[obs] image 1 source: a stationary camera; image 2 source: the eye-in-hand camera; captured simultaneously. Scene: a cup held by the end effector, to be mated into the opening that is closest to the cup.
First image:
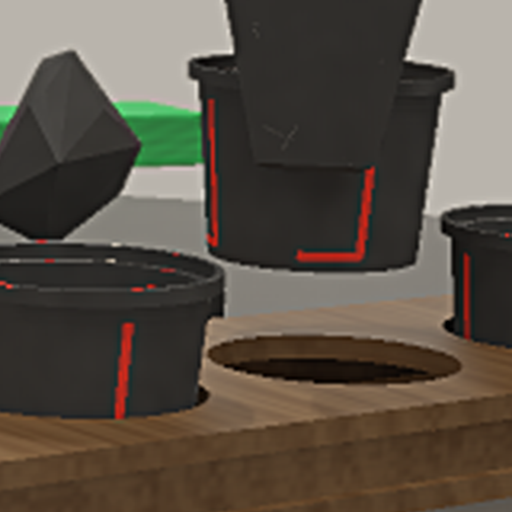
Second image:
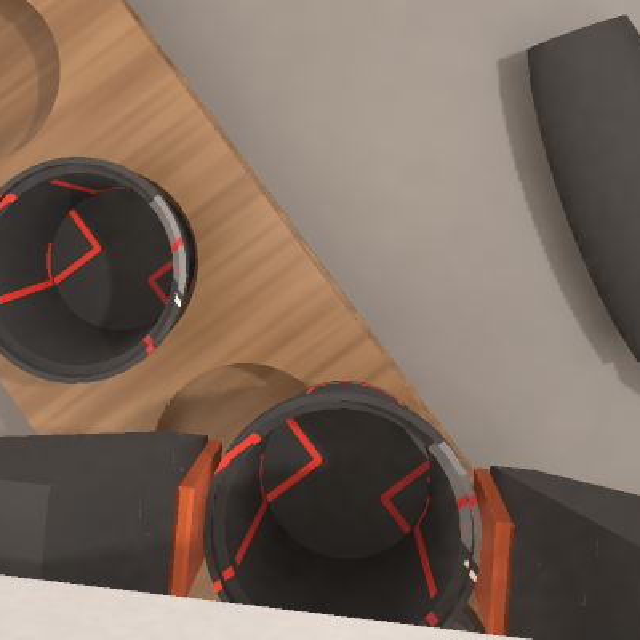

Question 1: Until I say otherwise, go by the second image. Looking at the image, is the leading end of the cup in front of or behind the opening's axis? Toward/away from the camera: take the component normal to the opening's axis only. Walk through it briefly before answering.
The second image: leading end at (345, 470), opening at (246, 461)
The first image: leading end at (312, 255), opening at (333, 358)
Let g be the gap along the axis, d the offset away from the second image's camera, and s the offset to the right in the second image
s ≈ 16.3 mm
In the second image it looks -5.5 mm out along the axis: 0.32 g + 0.94 d - 0.16 s = -5.5
In the first image it looks 13.9 mm out along the axis: 0.98 g - 0.03 d + 0.19 s = 13.9
Solving: g = 10.8 mm, d = -6.8 mm
Final answer: In front

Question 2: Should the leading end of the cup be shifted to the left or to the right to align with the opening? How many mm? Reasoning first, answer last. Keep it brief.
Leading end at (345, 470), opening at (246, 461)
Gap along the axis ≈ 10.8 mm
Pushed straight in, it lands at (347, 451)
Its miss has a component of 94.9 px to the right
Scale that way ≈ 5.83 px/mm
Offset = 94.9 / 5.83 = 16.3 mm
Final answer: Left, 16.3 mm
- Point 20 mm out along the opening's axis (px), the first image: (341, 207)
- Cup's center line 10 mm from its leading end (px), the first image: (315, 182)
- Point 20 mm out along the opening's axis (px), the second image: (226, 502)
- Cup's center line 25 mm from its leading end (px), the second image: (340, 532)
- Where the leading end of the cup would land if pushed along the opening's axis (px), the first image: (308, 333)
